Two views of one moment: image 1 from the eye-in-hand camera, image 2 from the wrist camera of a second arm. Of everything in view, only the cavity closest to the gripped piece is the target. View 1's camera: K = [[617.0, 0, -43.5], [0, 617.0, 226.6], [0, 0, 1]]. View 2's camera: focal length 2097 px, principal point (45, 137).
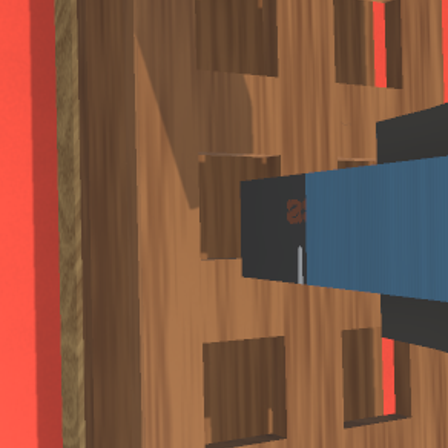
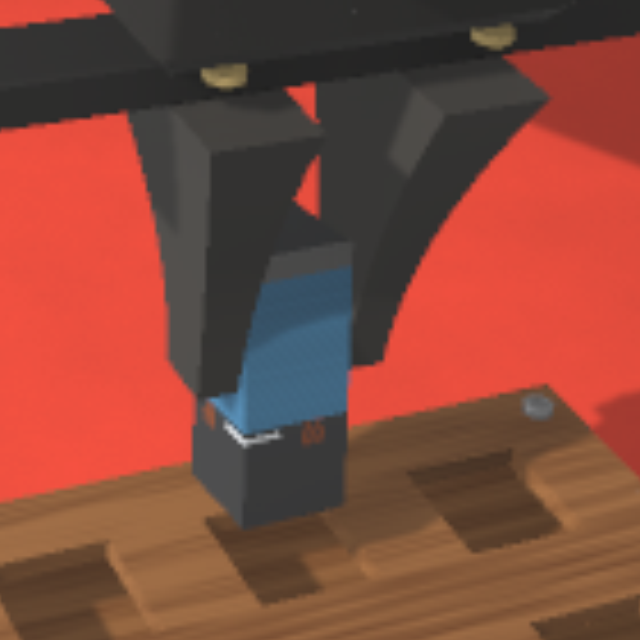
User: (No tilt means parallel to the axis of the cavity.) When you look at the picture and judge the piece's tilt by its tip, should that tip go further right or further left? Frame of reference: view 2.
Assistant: The tip should go further left.
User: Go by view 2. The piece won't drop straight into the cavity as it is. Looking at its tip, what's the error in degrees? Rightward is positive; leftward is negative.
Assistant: +6.1°
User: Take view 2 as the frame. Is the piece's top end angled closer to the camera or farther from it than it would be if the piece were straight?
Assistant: It's angled farther from the camera.
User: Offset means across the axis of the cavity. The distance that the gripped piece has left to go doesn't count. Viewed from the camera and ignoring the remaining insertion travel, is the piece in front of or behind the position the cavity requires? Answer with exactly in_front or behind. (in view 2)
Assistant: in_front
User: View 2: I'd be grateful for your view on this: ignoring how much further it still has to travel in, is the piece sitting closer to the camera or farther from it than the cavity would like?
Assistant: closer
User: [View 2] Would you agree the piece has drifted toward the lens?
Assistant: Yes
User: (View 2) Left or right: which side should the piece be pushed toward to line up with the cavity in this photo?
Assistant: right
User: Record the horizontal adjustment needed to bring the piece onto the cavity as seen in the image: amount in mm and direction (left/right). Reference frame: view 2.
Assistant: 4.1 mm right
